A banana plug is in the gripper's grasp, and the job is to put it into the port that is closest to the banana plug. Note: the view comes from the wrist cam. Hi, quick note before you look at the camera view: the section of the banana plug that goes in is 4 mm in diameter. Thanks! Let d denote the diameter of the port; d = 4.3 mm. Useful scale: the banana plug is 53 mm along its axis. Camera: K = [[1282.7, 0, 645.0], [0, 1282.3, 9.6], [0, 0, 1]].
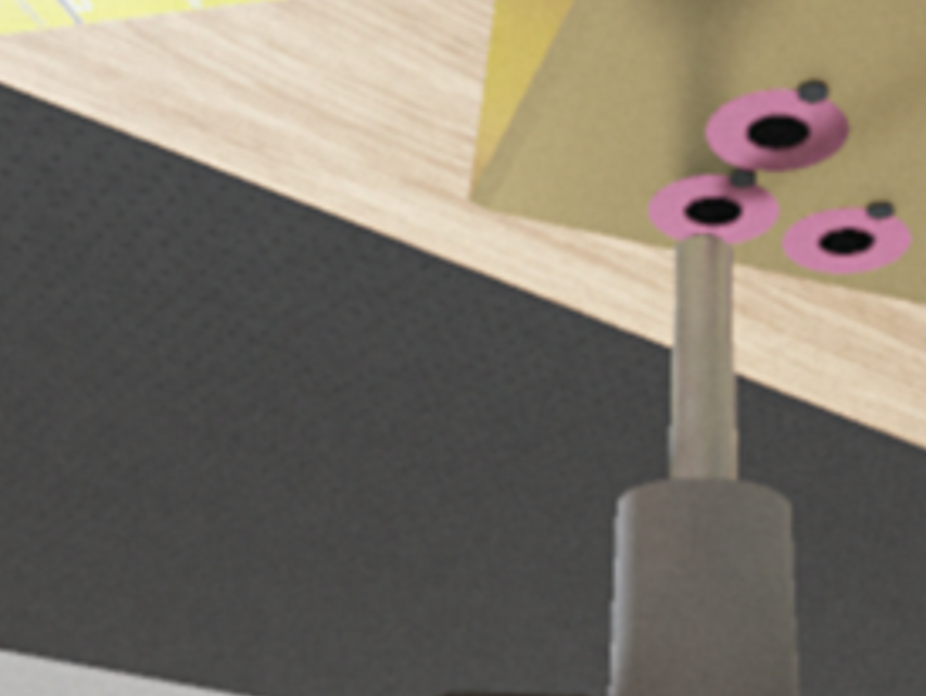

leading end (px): (703, 242)
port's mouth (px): (713, 211)
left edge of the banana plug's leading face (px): (683, 242)
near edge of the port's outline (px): (713, 194)
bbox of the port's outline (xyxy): [682, 194, 743, 226]
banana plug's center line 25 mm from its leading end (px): (704, 634)
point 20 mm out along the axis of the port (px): (716, 498)
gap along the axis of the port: 0.0026 m
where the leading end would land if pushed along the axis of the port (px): (703, 210)
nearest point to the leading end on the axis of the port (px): (713, 243)
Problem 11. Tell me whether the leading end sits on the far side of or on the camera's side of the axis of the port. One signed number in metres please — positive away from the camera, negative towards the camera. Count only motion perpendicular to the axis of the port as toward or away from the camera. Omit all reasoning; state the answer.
-0.0001
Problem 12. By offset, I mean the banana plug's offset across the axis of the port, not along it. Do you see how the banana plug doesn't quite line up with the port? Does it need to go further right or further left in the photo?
It needs to go further right.
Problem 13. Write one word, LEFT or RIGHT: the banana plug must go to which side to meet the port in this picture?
RIGHT
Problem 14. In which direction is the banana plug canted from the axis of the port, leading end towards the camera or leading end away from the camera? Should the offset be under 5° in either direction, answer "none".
none
